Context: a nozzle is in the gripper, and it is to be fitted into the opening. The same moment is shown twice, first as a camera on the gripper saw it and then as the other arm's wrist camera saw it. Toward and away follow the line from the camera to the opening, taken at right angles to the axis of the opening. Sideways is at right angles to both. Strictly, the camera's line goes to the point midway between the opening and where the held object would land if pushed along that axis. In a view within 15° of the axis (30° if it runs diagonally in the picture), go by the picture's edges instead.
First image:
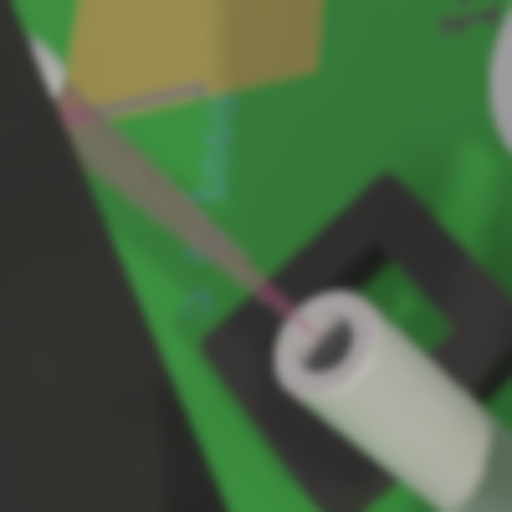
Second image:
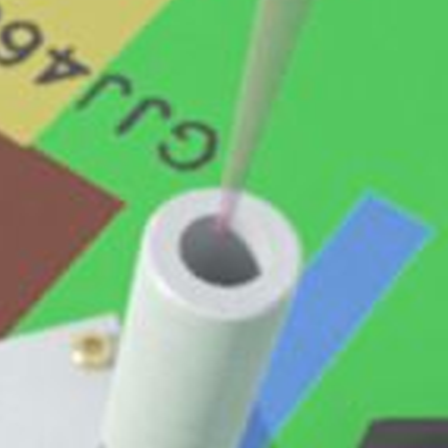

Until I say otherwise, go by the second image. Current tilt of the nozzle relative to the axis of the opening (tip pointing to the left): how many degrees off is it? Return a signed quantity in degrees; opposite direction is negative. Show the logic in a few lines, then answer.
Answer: Tip at (221, 228)
20 mm back along its center line: (269, 60)
If it were straight, that would be at (268, 61)
The difference has a component of 0.0 px to the right
At about 14.26 px/mm, that's 0.0 / 14.26 = 0.0 mm
Its rear end leans asin(0.0 / 20) = 0° that way
Answer: 0
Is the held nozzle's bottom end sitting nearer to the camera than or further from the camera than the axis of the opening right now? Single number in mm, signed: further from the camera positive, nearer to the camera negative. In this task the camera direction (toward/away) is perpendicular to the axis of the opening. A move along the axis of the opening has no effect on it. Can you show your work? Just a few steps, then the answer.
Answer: The second image: tip at (221, 228), opening at (223, 249)
The first image: tip at (315, 333), opening at (324, 343)
Let g be the gap along the axis, d the offset away from the second image's camera, and s the offset to the right in the second image
s ≈ -0.7 mm
In the second image it looks 1.7 mm out along the axis: 0.6 g + 0.8 d = 1.7
In the first image it looks -0.1 mm across the axis (down is positive): 0.89 d - 0.45 s = -0.1
Solving: g = 3.5 mm, d = -0.5 mm
Answer: -0.5
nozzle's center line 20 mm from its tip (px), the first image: (225, 256)
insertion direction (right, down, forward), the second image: [-0.03, 0.50, 0.87]
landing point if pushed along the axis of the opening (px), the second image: (214, 252)
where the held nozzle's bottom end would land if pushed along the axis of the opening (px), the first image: (329, 345)
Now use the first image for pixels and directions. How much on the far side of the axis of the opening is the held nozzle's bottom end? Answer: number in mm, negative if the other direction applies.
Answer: -0.8
